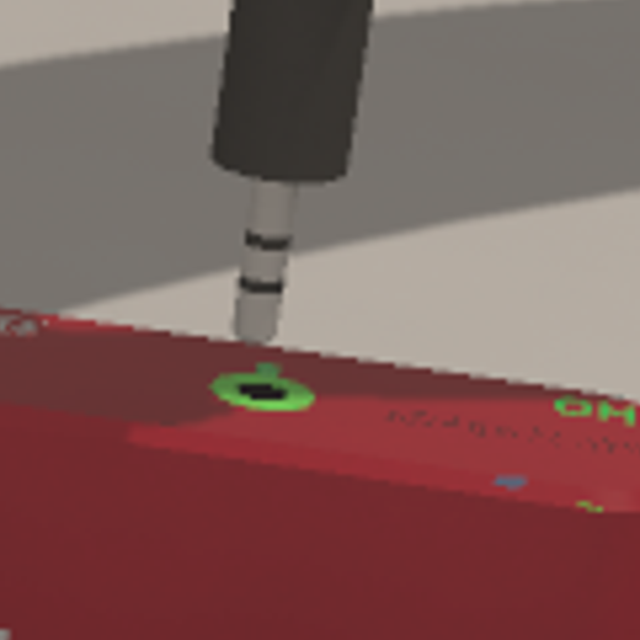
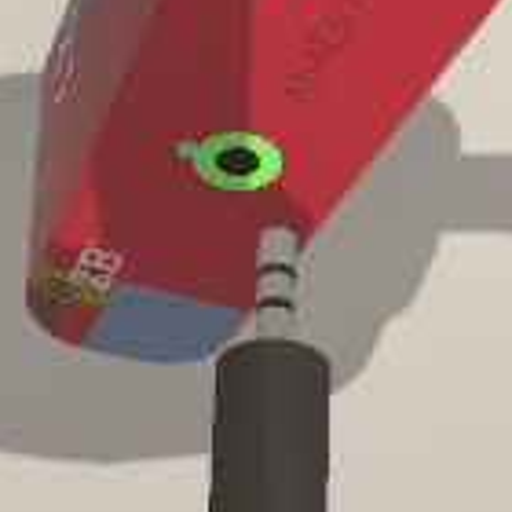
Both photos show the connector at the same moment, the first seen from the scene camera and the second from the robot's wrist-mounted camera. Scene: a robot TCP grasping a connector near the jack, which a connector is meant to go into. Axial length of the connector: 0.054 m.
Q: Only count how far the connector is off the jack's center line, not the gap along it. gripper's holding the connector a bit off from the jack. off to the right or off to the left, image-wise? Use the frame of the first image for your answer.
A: to the left
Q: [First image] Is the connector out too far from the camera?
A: No
